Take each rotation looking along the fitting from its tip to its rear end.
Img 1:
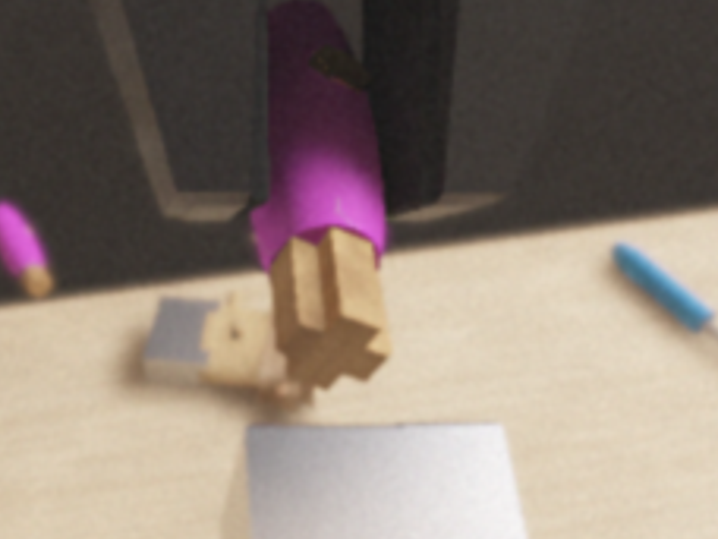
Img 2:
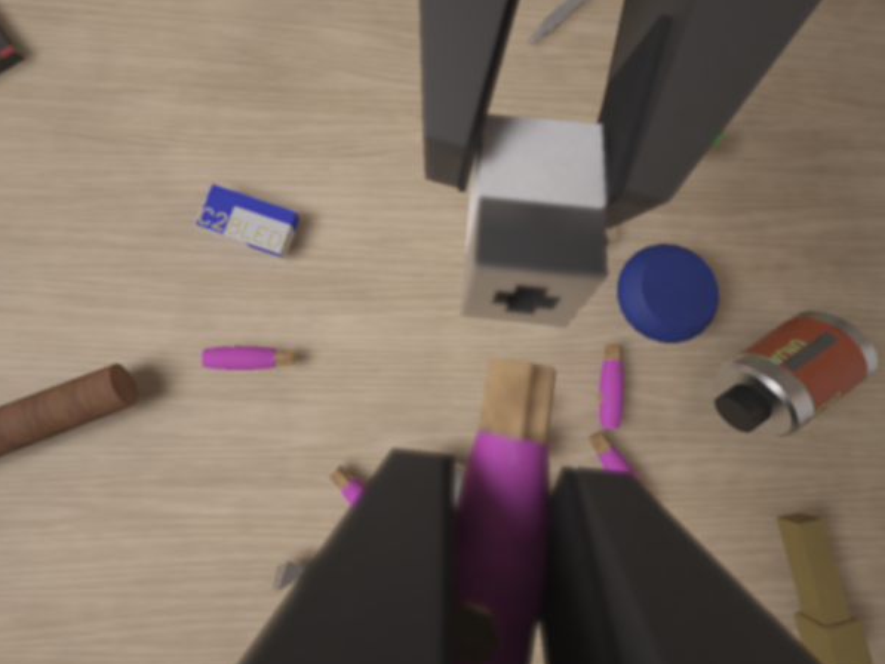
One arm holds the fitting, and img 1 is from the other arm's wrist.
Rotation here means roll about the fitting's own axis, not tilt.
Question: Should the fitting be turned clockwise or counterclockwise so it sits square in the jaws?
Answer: Counterclockwise

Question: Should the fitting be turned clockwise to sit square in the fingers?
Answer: No
